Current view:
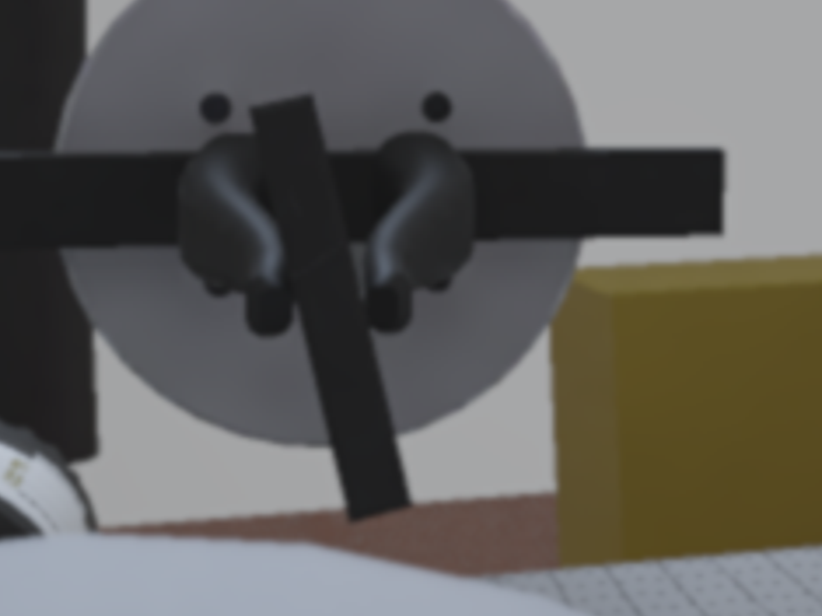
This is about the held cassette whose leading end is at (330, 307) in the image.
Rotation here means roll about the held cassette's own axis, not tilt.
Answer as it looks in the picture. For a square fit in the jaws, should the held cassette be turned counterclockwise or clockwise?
Clockwise
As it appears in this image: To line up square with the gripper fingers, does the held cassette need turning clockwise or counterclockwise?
Clockwise
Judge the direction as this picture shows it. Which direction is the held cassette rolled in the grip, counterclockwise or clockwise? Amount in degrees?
13° counterclockwise
